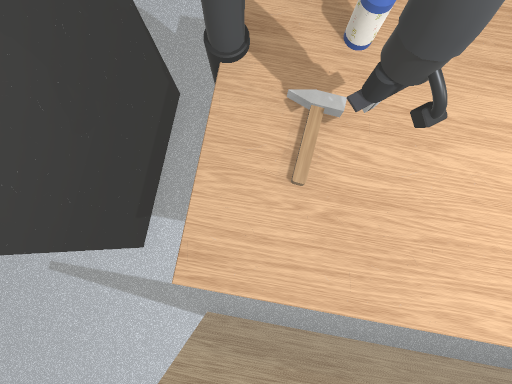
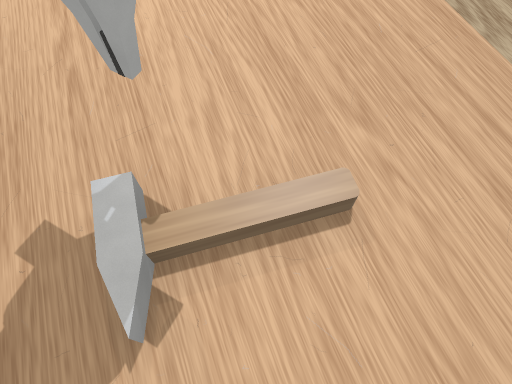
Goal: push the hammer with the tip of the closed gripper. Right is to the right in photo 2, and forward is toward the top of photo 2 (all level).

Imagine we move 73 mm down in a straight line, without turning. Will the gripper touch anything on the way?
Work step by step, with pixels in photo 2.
Path of the gripper's tip: [126, 71] to [158, 146]
Height above the table: 91 mm to 18 mm
Nothing is in the way.
Answer: No
